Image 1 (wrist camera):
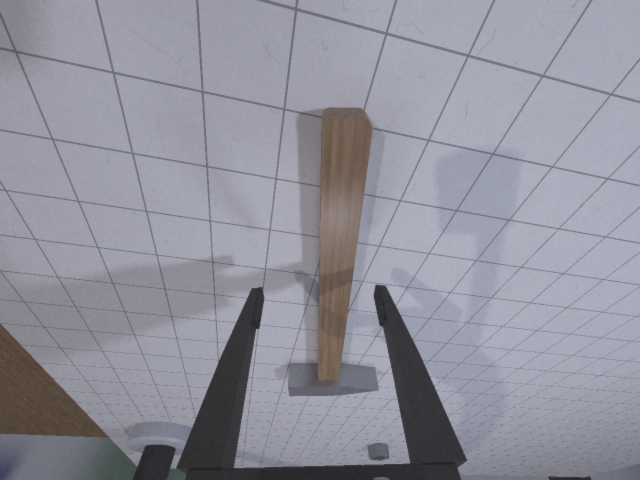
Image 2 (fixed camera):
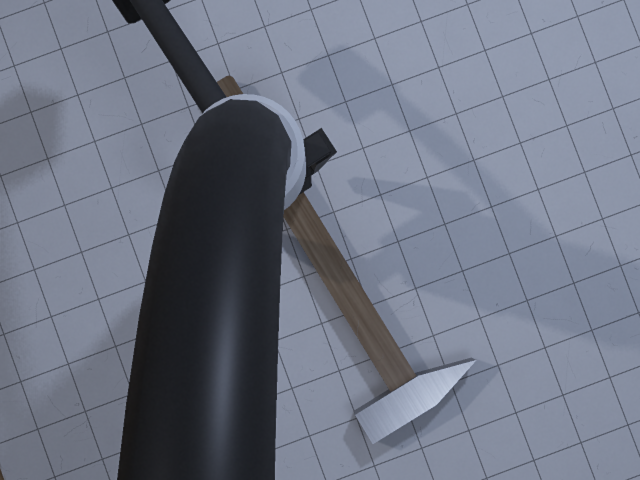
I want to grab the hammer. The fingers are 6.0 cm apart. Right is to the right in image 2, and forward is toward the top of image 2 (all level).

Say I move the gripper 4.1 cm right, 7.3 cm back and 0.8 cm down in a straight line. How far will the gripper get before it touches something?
All the way
